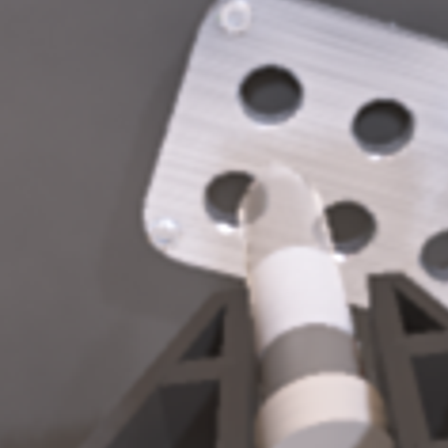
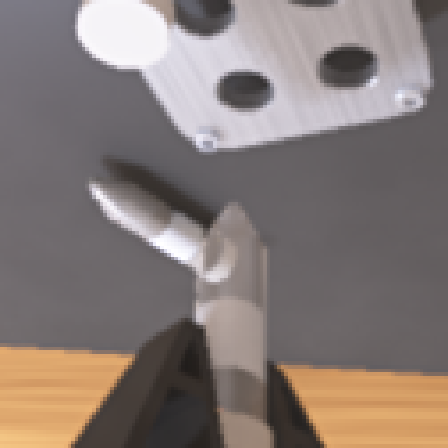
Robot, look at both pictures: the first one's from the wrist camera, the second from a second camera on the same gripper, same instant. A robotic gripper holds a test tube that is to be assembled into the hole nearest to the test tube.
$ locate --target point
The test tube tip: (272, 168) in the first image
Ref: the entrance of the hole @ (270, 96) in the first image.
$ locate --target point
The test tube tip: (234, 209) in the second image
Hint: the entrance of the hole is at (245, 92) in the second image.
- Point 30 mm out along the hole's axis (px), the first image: (272, 166)
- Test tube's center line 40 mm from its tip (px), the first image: (309, 365)
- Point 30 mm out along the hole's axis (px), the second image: (234, 205)
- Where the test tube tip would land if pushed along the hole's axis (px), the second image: (245, 92)
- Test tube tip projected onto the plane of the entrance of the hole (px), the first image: (270, 96)
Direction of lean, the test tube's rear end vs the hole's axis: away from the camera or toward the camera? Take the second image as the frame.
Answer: Toward
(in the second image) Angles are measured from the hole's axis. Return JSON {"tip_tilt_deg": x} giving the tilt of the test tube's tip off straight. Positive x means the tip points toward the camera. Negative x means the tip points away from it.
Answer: {"tip_tilt_deg": -10}
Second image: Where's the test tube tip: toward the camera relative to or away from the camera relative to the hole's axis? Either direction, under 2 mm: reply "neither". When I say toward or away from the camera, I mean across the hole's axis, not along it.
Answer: neither
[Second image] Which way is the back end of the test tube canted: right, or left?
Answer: It's canted right.
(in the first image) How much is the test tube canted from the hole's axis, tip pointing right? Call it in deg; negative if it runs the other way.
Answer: -5
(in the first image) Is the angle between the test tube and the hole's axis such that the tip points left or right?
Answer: Left
